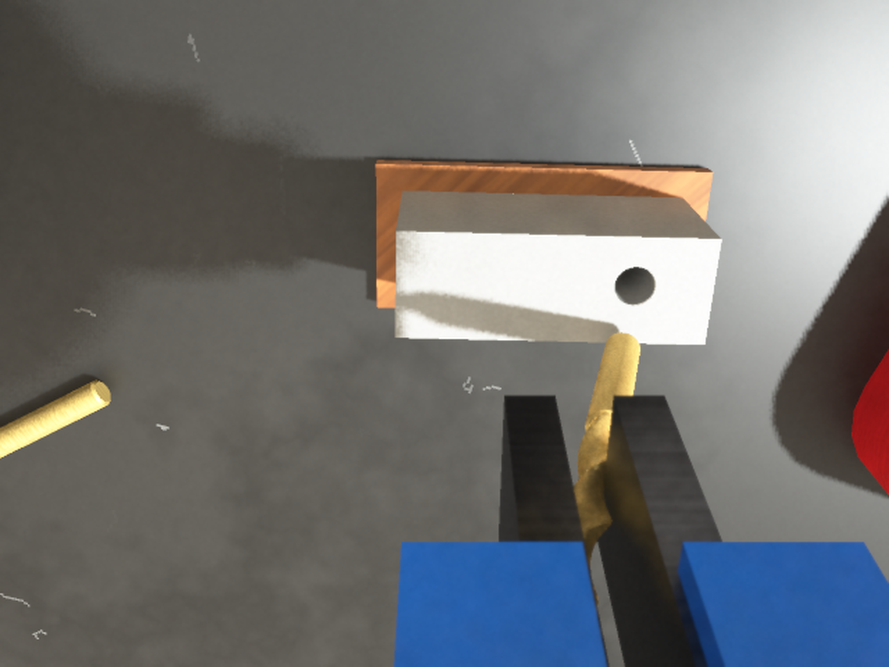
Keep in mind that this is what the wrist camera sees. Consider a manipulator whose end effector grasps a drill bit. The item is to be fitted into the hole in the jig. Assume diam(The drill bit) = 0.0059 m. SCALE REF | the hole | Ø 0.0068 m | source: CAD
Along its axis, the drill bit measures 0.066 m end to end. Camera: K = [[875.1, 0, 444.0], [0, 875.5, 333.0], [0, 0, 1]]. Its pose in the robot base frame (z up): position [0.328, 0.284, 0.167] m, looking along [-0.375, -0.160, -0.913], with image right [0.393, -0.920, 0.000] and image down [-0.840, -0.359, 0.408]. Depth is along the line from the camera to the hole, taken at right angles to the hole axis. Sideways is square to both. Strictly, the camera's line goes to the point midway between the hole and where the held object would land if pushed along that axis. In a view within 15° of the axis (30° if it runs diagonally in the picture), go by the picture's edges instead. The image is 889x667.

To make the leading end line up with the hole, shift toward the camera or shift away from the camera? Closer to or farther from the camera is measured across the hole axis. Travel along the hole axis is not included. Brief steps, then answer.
Leading end at (622, 347), hole at (634, 286)
Gap along the axis ≈ 2.5 mm
Pushed straight in, it lands at (620, 340)
Its miss has a component of 42.8 px away from the camera
Scale that way ≈ 5.3 px/mm
Offset = 42.8 / 5.3 = 8.1 mm
Answer: toward
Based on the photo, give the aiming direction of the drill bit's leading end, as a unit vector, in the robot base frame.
[0.09, -0.25, -0.96]
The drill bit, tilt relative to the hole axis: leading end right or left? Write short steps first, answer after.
Leading end at (622, 347)
50 mm back along its center line: (588, 511)
If it were straight, that would be at (701, 525)
The difference has a component of 95.1 px left
At about 8.44 px/mm, that's 95.1 / 8.44 = 11.3 mm
Its back end leans asin(11.3 / 50) = 13° that way, so its leading end points right
Answer: right
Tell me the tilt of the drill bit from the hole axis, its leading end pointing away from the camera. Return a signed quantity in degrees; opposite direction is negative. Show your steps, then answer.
Leading end at (622, 347)
50 mm back along its center line: (588, 511)
If it were straight, that would be at (701, 525)
The difference has a component of 47.5 px toward the camera
At about 6.95 px/mm, that's 47.5 / 6.95 = 6.8 mm
Its back end leans asin(6.8 / 50) = 8° that way, so its leading end points away from the camera
Answer: 8
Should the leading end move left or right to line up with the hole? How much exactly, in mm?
right, 6.2 mm
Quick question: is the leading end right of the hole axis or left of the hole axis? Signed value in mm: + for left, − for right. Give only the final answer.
6.2
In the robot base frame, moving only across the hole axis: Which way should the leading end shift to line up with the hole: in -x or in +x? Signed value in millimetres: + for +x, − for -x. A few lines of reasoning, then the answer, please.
Move right ≈ 6.2 mm, along [0.78, -0.62, 0.00]
Move away from the camera ≈ -8.1 mm, along [-0.62, -0.78, 0.00]
x: 6.2 × 0.78 + -8.1 × -0.62 = 9.9 mm
Answer: 9.9
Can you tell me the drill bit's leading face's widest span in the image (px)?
28 px
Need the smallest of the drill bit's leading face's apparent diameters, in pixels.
25 px
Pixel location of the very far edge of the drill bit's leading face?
(628, 358)
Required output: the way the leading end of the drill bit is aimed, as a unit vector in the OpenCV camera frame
[0.26, -0.38, 0.89]
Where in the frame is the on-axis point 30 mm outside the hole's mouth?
(678, 364)
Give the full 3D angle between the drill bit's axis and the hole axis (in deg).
15°
